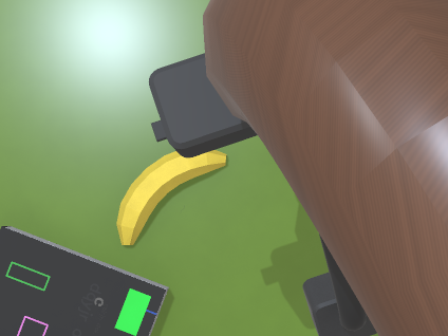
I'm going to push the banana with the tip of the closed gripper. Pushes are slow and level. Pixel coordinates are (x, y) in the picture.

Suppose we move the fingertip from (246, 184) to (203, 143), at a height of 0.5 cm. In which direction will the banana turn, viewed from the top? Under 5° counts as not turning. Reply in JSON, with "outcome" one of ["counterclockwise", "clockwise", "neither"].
{"outcome": "counterclockwise"}
